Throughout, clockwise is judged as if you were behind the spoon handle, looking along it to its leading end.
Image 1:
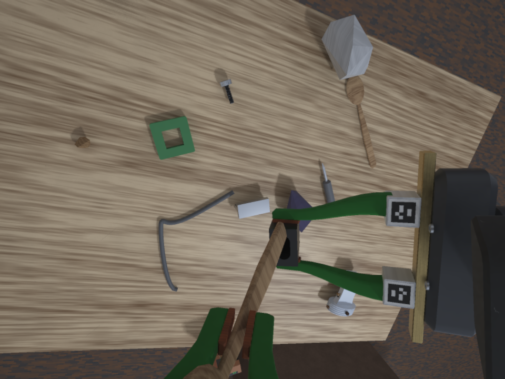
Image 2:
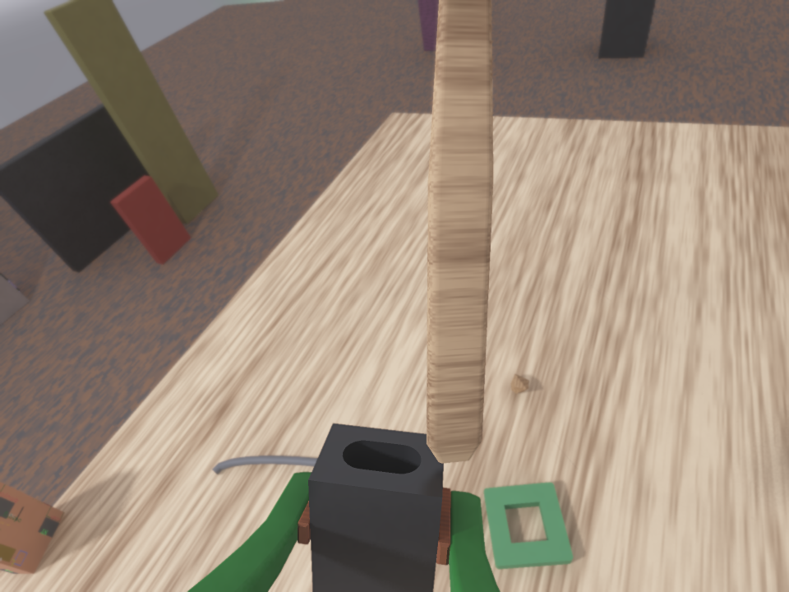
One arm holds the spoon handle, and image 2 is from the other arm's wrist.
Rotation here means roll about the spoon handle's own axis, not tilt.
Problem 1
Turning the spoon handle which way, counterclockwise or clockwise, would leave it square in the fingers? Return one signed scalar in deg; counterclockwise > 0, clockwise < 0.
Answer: -23
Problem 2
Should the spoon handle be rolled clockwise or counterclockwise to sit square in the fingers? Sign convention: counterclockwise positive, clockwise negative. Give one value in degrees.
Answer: -23
